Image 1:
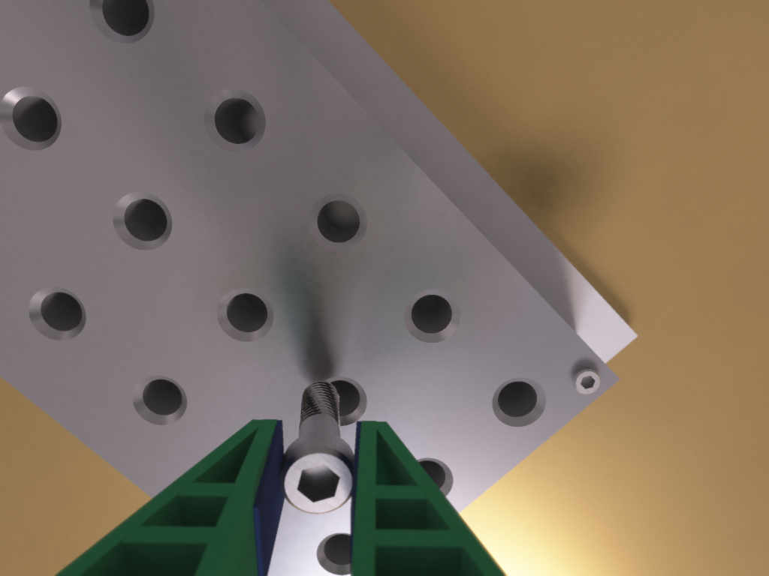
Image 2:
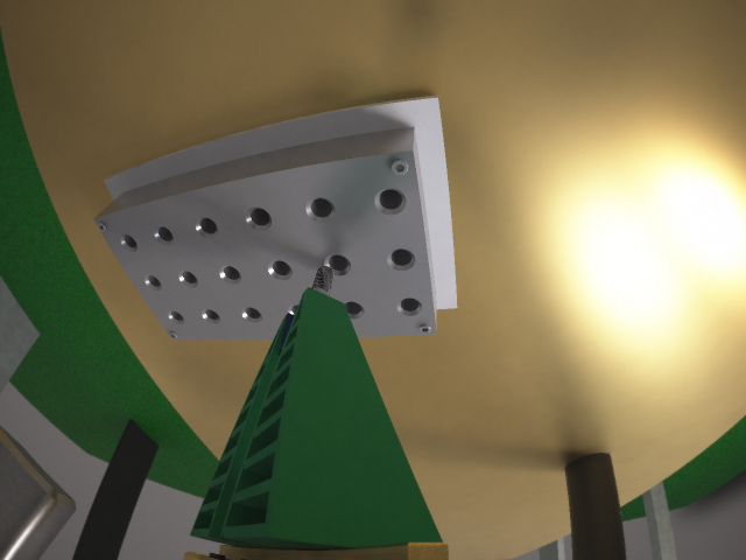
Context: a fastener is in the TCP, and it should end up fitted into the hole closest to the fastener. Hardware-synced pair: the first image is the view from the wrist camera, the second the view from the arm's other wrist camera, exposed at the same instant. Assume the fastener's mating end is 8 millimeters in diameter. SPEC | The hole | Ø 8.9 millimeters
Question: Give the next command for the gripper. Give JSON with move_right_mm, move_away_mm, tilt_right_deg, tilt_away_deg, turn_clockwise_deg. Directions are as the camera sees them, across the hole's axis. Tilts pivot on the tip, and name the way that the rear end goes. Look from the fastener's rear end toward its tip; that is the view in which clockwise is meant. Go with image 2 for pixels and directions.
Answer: {"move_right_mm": 3.9, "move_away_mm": -2.9, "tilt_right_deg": -1, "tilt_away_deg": 5, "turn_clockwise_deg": 0}
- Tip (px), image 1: (320, 396)
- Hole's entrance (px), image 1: (339, 401)
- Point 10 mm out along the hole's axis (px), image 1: (336, 422)
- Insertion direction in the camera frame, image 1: [-0.01, -0.25, 0.97]
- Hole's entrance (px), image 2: (337, 265)
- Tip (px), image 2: (325, 272)
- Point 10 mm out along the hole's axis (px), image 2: (333, 280)
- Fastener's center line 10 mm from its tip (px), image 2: (321, 286)
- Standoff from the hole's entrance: 4 mm
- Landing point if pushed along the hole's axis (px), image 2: (327, 267)
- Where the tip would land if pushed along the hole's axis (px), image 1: (322, 389)
